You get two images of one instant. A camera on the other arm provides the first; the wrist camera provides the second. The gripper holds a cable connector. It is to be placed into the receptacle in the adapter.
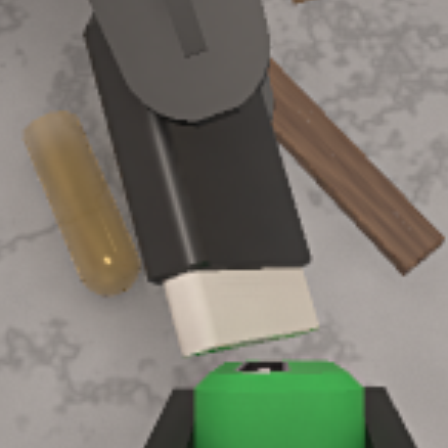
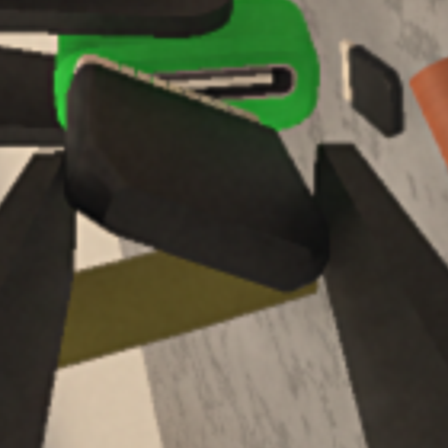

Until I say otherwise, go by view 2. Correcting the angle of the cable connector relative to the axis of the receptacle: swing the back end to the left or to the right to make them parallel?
left

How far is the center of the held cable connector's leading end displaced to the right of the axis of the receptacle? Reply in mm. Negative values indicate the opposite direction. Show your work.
Leading end at [167, 97], receptacle at [196, 86]
Gap along the axis ≈ 3.6 mm
Pushed straight in, it lands at [166, 86]
Its miss has a component of 29.2 px to the left
Scale that way ≈ 5.55 px/mm
Offset = 29.2 / 5.55 = 5.3 mm
Answer: -5.3

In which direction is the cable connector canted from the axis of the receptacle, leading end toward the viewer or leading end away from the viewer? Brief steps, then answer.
If it were straight, the cable connector would be seen about 36° from end-on
It's seen about 21° from end-on
Its back end leans 36 - 21 = 15° toward the viewer, so its leading end points away from the viewer
Answer: away

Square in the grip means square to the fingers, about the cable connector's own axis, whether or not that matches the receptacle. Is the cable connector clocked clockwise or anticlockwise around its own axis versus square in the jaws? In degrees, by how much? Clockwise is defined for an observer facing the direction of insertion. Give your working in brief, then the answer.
Across its leading end, its midline runs from [76, 64] to [256, 130]
Square in the fingers, that would run from [69, 104] to [264, 90]
So it's rolled about 25° clockwise
Answer: clockwise, 25°

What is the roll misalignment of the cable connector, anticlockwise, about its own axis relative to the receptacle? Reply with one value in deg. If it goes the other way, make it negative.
-27

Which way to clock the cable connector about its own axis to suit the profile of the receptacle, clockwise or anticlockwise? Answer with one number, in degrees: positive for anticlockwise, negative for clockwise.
27

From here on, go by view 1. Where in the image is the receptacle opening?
[263, 366]

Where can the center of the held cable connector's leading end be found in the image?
[258, 342]

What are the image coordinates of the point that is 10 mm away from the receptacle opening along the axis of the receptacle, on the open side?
[263, 297]

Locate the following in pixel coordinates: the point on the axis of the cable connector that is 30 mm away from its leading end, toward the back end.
[203, 144]

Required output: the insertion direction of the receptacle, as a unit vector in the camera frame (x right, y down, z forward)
[0.01, 0.99, -0.13]

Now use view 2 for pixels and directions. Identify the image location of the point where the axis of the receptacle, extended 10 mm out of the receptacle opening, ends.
[201, 120]

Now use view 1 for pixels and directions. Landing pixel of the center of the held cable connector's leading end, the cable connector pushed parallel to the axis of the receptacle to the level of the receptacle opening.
[258, 367]
